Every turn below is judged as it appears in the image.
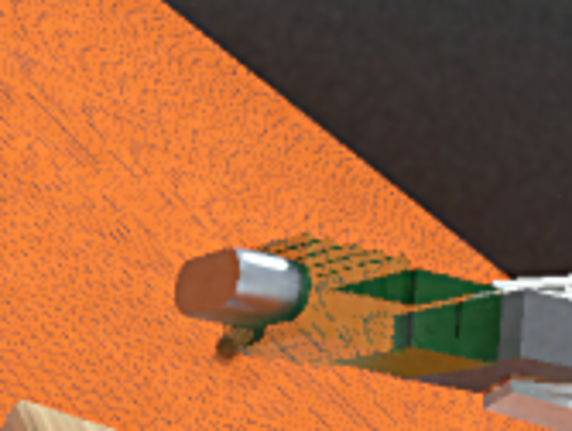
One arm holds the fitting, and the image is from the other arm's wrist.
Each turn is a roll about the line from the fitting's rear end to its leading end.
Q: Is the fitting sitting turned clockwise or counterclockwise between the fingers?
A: Clockwise
